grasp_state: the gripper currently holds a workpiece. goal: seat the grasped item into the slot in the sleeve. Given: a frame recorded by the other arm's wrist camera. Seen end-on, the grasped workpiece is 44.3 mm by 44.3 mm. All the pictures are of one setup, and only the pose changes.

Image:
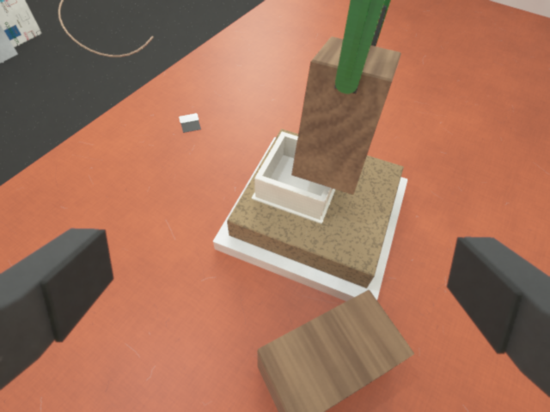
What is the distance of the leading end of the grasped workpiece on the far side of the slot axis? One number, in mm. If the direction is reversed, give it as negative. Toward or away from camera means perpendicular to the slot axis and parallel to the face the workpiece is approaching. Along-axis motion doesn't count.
-4.0
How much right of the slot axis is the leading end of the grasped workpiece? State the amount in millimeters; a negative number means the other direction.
20.6
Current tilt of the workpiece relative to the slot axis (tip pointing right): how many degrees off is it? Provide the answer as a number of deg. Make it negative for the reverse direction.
-1
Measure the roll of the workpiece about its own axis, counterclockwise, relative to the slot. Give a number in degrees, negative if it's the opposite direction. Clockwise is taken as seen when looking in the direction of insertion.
1
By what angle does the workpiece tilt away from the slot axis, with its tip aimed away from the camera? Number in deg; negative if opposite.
-11
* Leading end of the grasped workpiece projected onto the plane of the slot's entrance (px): (328, 173)

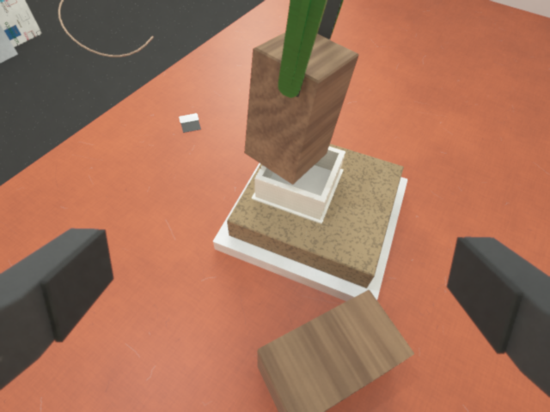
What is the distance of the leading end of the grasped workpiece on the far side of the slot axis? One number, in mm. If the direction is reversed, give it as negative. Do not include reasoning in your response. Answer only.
3.4
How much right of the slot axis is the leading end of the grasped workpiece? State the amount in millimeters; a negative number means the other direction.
-12.4
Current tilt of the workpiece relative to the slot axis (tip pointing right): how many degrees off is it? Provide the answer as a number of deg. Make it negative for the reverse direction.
-5
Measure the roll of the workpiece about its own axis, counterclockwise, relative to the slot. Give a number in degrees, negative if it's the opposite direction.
-16
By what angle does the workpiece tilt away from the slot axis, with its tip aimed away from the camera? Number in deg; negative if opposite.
-4
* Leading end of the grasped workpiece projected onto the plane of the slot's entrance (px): (285, 159)

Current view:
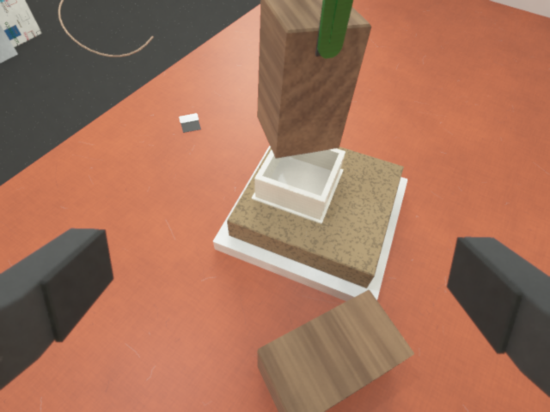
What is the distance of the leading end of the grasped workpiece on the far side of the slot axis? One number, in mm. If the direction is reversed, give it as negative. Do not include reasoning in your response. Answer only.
1.9
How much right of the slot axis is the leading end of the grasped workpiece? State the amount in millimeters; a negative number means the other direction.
-6.5
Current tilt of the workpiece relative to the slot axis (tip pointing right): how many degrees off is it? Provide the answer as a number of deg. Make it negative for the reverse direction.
-1
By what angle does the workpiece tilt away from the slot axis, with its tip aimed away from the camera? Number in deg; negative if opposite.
-4
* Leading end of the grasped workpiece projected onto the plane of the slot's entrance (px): (293, 161)

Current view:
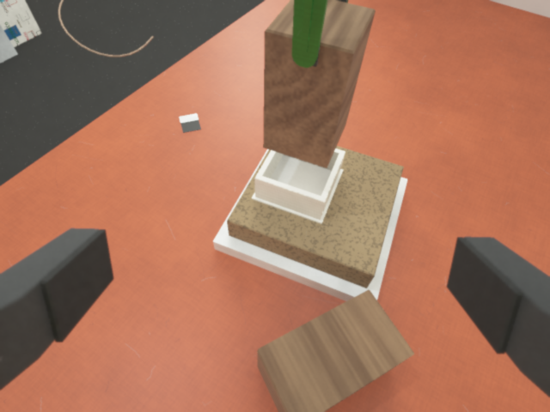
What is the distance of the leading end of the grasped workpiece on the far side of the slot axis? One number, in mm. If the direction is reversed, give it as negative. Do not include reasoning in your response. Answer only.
0.0
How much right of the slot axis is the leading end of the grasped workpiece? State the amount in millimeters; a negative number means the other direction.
0.0
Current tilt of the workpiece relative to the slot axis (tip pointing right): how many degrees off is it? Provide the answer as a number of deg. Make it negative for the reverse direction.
0
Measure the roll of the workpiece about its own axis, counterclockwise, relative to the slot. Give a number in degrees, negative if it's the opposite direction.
0
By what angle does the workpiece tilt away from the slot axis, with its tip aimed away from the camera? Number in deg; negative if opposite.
0
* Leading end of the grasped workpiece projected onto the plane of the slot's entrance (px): (301, 164)

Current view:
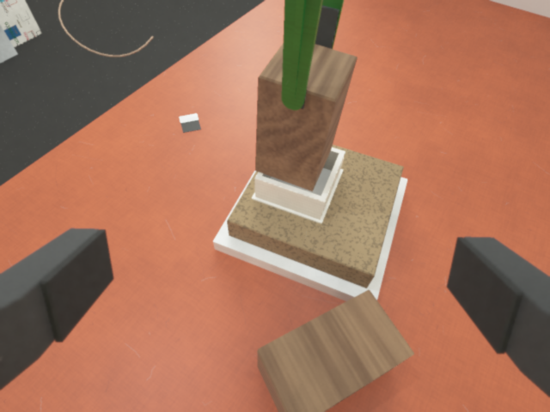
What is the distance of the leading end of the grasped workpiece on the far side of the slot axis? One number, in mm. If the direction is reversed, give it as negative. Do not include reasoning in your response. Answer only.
1.5
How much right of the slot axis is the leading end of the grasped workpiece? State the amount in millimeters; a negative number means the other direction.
-6.0
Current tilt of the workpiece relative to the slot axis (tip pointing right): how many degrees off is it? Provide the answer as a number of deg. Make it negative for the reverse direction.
-2
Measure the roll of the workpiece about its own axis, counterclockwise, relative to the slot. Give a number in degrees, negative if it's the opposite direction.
0
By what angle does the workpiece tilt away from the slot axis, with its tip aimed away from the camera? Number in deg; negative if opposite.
1
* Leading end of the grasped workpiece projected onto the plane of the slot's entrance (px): (294, 161)

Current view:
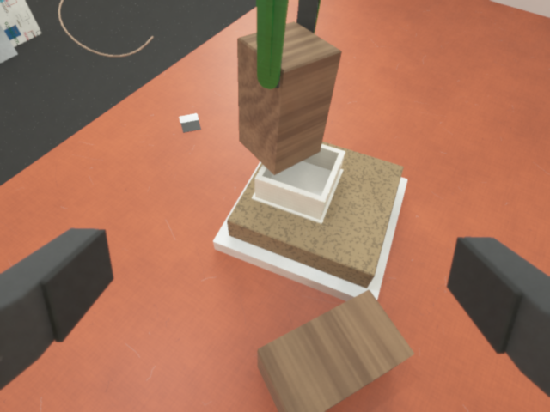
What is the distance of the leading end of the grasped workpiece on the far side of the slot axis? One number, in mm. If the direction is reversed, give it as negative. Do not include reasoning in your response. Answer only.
12.9
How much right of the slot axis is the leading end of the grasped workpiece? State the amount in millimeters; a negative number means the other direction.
-18.2
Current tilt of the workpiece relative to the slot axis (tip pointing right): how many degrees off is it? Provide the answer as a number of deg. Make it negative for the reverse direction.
-1
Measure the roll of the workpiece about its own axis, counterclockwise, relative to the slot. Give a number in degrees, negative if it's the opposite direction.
-30
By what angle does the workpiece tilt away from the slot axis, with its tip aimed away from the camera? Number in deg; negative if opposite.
-4
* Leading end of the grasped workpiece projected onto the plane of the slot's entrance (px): (279, 149)

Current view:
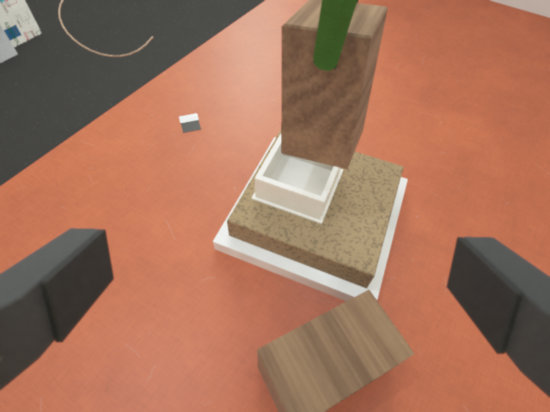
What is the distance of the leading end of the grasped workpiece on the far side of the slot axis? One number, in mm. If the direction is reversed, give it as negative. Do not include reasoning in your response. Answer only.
-2.4
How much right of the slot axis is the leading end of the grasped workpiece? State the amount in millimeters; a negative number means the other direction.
12.5
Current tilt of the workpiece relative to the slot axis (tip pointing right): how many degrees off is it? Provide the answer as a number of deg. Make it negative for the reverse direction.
4
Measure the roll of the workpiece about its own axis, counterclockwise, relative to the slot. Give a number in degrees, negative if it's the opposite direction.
0
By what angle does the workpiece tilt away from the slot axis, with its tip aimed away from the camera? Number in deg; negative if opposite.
-8
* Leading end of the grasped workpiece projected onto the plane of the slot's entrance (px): (318, 169)

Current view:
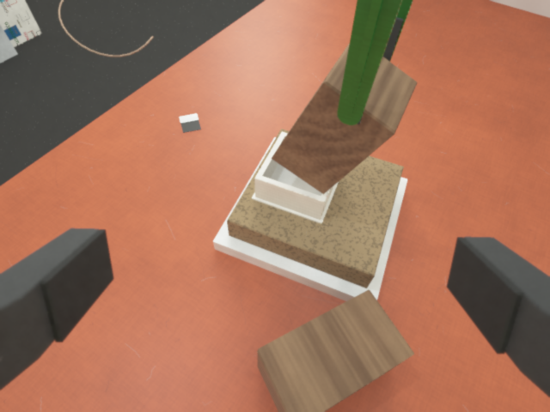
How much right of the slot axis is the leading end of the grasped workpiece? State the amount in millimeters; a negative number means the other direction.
4.8
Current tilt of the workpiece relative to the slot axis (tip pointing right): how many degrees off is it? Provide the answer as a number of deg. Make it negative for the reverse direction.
-20
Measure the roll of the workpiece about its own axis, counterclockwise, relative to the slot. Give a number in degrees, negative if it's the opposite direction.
-4
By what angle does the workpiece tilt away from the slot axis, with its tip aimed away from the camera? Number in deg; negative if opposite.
10
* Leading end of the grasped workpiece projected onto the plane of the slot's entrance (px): (308, 165)
